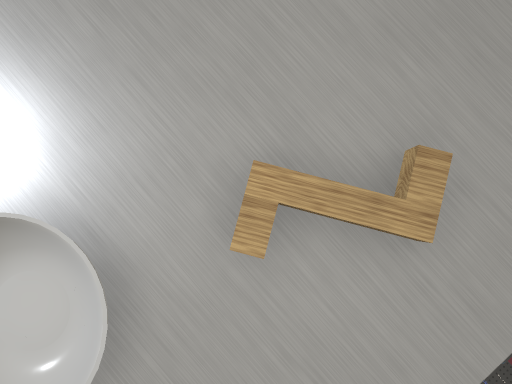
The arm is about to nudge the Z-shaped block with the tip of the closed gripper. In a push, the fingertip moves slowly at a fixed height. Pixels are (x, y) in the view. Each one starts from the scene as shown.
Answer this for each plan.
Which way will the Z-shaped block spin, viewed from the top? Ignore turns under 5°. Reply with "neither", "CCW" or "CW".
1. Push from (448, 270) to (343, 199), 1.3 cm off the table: CCW
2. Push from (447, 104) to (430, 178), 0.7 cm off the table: CW
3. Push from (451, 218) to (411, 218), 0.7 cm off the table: neither
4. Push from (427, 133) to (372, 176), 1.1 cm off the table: neither
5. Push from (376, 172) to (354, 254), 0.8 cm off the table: CW
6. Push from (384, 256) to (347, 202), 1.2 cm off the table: CCW
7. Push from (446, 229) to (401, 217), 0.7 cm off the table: neither
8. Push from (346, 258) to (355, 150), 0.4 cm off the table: CCW
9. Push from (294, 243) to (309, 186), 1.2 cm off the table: CW
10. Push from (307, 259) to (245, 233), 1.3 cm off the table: CW
